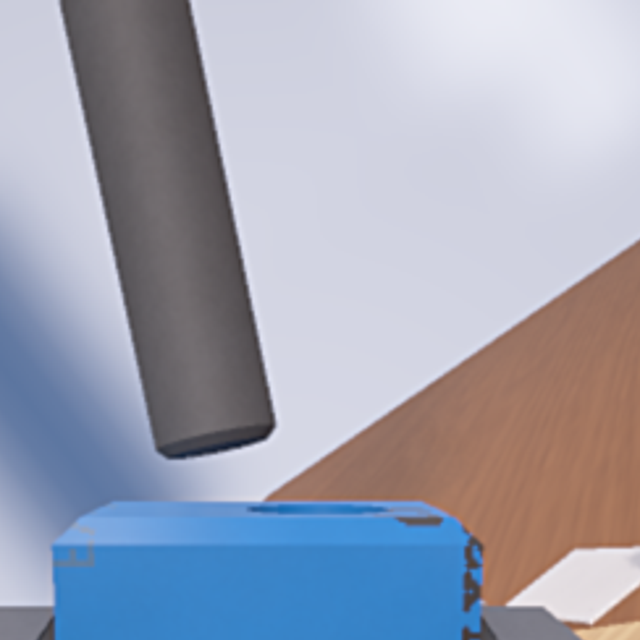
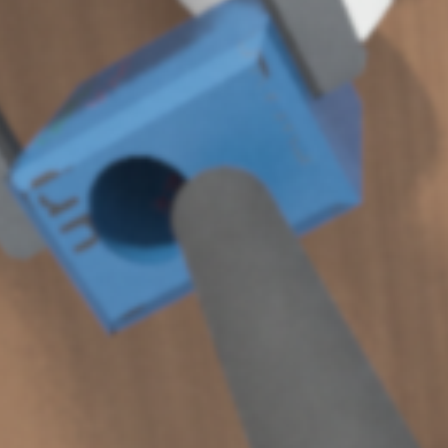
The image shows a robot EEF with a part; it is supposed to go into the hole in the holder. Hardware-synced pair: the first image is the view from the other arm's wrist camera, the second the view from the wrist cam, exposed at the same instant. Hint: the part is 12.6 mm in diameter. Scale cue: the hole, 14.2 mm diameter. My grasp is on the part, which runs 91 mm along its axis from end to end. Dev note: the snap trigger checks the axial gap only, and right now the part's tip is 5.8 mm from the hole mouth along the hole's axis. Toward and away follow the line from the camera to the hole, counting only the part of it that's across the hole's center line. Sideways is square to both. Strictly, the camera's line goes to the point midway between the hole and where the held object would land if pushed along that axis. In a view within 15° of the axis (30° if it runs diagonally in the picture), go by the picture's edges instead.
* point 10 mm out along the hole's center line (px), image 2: (132, 237)
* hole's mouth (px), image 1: (317, 509)

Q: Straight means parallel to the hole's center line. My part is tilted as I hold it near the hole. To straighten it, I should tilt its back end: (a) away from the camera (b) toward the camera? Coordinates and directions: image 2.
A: a

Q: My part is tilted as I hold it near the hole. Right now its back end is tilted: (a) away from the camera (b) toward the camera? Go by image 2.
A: b

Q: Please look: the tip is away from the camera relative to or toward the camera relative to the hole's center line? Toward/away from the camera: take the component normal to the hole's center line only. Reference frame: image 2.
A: toward

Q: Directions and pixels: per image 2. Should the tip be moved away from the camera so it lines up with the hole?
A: yes
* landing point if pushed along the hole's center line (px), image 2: (228, 200)

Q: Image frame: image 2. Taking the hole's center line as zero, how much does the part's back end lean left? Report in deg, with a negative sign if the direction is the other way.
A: -12
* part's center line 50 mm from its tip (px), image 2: (301, 384)
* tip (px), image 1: (218, 448)
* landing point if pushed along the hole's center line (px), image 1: (219, 506)

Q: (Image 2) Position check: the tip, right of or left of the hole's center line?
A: right
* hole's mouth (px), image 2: (144, 211)
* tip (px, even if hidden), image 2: (223, 215)
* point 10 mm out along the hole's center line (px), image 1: (318, 405)
